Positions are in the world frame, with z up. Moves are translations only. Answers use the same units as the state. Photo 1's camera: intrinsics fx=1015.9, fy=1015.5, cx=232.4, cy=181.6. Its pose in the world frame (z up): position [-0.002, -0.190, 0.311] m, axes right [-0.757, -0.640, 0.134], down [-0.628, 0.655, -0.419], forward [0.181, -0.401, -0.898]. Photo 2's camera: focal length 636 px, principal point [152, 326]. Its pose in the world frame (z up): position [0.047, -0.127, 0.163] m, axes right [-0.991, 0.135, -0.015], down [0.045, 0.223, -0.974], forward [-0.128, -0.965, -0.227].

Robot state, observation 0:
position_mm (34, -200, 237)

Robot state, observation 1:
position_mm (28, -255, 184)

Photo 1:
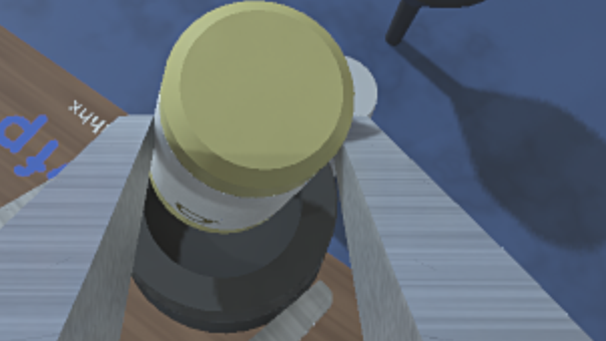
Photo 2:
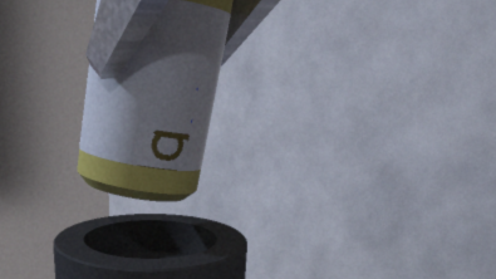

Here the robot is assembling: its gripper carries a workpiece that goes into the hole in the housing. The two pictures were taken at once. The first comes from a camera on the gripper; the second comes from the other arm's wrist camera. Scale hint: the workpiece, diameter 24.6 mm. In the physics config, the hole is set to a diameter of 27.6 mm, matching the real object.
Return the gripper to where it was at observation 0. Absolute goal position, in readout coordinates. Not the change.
(34, -200, 237)

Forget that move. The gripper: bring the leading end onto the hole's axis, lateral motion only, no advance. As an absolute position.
(25, -252, 183)

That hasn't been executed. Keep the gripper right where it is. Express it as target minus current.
(0, 0, 0)
